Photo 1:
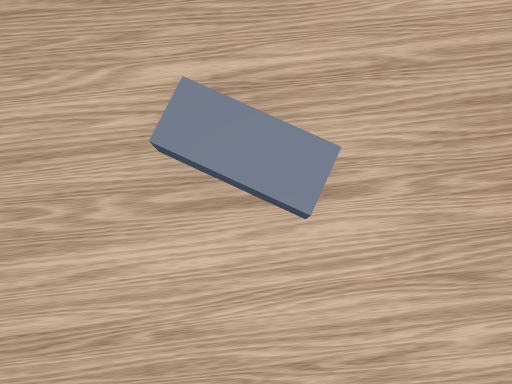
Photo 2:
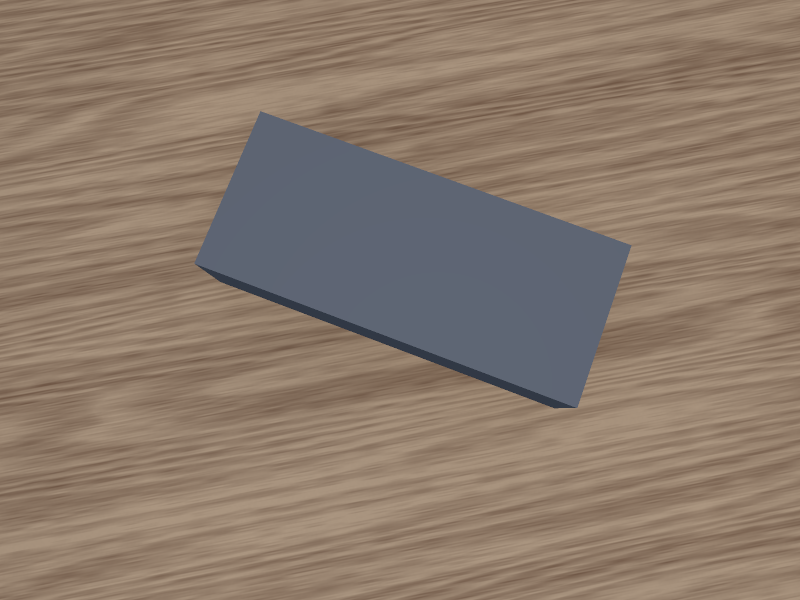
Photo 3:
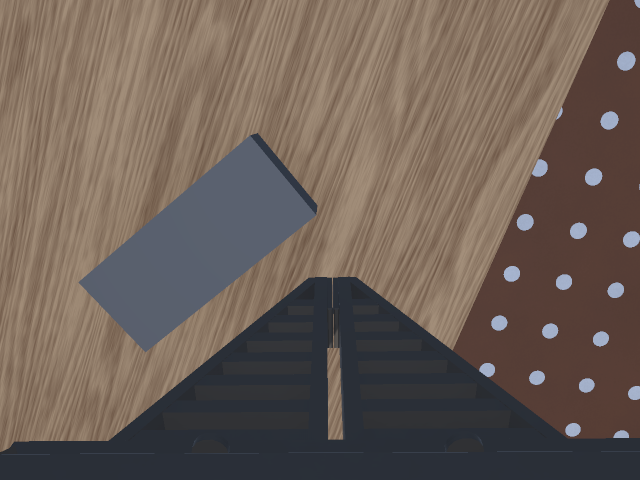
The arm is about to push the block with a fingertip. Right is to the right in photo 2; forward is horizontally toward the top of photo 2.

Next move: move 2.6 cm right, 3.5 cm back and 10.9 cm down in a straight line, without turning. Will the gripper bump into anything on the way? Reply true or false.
true
